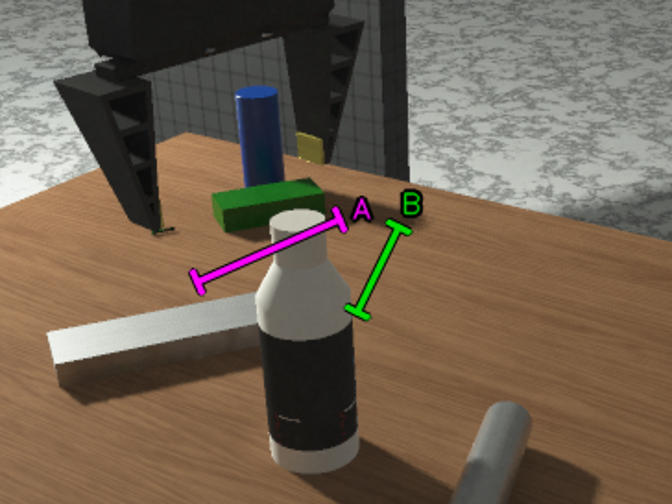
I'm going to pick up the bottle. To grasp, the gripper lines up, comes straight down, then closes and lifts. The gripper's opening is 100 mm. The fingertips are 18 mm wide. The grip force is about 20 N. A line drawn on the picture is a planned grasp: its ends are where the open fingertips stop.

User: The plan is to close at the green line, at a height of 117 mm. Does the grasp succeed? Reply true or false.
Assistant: false
